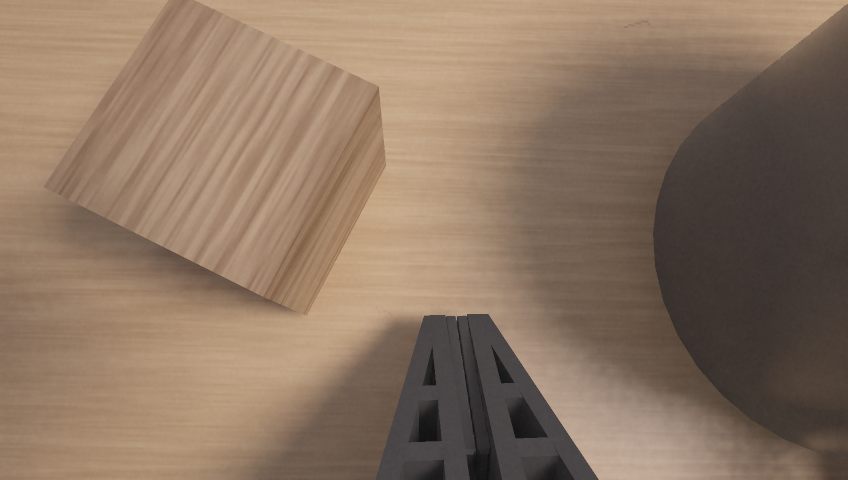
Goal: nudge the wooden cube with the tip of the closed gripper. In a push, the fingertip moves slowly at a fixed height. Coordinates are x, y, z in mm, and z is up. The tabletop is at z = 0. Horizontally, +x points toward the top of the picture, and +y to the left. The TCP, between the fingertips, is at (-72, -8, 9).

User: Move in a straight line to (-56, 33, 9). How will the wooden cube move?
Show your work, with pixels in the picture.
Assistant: The push goes from (455, 332) to (245, 248).
In the picture, it goes mostly left.
The center of mass is at (248, 174). Projected to the push's height, it's at (261, 188).
The push's line passes below the center of mass.
Pushing left, below the center of mass, turns it clockwise.
Answer: It slides, and turns clockwise by about 35° (seen from above).

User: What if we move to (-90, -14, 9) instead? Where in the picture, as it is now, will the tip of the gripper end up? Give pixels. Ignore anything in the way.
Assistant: (490, 432)
